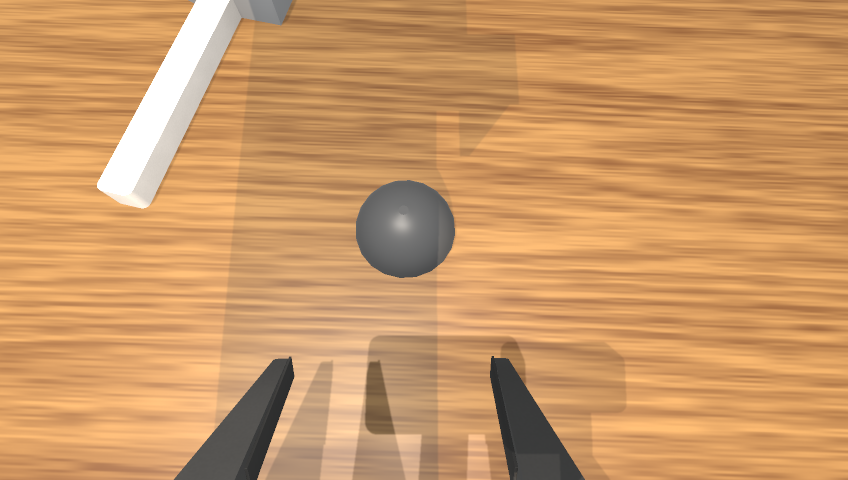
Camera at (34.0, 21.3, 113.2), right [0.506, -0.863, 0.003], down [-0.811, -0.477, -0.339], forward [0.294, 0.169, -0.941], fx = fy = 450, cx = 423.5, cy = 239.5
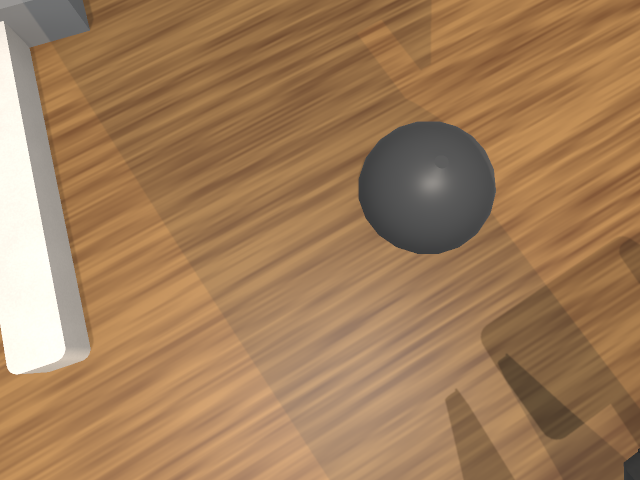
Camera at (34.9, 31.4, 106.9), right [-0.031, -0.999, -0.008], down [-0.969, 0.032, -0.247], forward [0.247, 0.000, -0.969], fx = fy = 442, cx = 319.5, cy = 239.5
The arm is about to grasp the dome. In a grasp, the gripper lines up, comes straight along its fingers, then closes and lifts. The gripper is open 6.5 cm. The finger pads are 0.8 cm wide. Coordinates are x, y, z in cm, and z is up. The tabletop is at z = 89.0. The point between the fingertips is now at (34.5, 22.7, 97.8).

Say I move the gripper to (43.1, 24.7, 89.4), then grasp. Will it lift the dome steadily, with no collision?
No

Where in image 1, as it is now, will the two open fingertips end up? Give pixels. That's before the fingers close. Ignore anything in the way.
(394, 223) and (508, 223)

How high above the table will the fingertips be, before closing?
0.4 cm

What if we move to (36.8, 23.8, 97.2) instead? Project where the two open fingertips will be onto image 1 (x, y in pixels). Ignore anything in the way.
(310, 291) and (490, 291)

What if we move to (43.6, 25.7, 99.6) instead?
(361, 94) and (540, 94)

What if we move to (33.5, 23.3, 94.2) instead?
(291, 386) and (453, 385)

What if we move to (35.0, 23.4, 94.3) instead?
(309, 353) and (468, 352)

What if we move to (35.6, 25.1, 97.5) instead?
(258, 303) and (444, 303)

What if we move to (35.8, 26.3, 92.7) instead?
(276, 308) and (418, 308)

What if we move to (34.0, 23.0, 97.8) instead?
(278, 374) and (477, 374)
